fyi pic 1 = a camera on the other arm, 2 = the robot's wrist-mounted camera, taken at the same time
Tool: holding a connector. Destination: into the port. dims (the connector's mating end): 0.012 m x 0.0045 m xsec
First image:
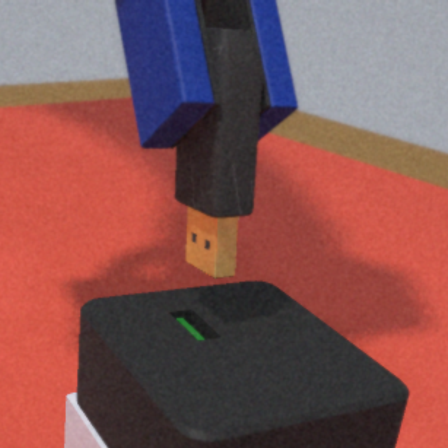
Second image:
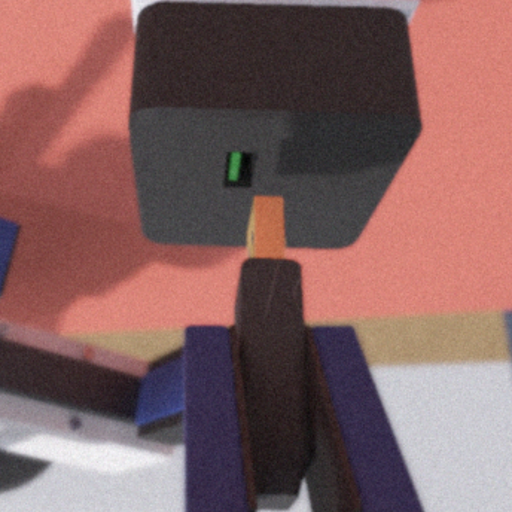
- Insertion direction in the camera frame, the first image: [-0.11, 0.88, 0.46]
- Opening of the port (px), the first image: (194, 324)
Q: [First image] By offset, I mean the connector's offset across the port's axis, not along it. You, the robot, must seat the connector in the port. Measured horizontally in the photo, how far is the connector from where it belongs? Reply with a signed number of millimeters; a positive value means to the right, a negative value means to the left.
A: +1.6 mm
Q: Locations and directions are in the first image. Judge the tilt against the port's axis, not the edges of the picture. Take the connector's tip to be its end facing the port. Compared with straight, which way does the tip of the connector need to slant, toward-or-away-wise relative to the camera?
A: Away from the camera
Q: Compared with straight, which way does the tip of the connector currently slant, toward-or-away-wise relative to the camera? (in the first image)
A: Toward the camera
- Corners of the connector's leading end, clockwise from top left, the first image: (185, 261), (205, 259), (235, 276), (214, 279)
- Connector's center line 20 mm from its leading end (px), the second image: (267, 332)
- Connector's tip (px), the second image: (264, 215)
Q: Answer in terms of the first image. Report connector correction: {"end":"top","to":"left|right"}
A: {"end":"top","to":"right"}
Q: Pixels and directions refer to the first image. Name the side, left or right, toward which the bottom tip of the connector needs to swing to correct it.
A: left
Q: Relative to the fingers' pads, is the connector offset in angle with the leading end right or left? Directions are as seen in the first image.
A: Right
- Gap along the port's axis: 9.9 mm
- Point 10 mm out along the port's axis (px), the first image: (200, 277)
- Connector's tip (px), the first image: (209, 269)
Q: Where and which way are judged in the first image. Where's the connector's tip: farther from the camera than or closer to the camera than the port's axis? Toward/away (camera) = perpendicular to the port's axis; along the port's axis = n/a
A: Farther
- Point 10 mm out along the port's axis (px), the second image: (240, 223)
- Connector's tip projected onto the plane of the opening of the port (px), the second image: (263, 162)
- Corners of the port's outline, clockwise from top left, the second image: (227, 151), (258, 152), (251, 188), (223, 187)
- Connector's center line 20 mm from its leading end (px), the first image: (214, 164)
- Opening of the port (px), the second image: (239, 170)
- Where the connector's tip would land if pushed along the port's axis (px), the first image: (204, 315)
